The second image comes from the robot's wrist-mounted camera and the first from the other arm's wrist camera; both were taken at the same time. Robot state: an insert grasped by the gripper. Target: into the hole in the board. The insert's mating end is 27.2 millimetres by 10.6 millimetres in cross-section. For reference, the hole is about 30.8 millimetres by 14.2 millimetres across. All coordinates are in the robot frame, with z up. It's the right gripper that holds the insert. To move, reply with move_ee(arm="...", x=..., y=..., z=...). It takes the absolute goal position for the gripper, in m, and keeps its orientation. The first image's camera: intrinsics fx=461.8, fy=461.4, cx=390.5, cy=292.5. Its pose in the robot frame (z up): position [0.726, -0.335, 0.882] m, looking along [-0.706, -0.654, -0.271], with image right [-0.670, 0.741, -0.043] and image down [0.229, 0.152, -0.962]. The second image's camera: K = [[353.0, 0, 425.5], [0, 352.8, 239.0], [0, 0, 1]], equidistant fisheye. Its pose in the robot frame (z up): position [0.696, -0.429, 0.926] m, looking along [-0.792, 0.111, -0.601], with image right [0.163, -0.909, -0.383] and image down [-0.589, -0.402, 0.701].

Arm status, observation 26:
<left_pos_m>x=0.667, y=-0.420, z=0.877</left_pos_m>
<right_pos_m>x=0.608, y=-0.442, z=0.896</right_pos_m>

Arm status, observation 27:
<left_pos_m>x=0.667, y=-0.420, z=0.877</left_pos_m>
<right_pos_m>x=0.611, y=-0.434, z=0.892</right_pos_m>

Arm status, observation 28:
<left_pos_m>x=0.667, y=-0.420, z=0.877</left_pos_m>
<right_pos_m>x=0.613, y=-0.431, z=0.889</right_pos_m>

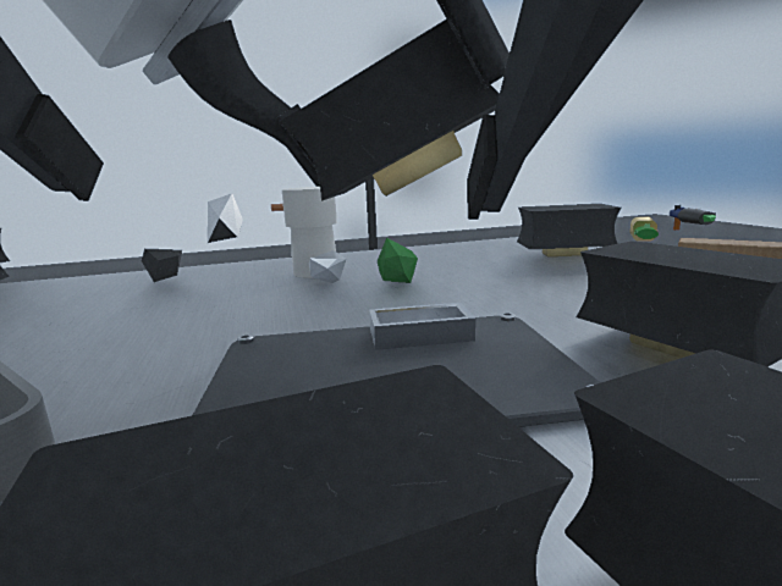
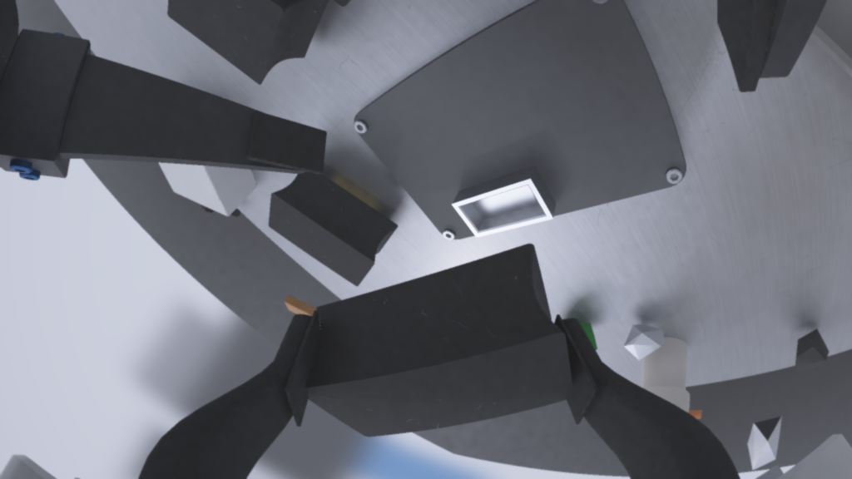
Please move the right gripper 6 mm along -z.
move_ee(arm="right", x=0.613, y=-0.431, z=0.883)
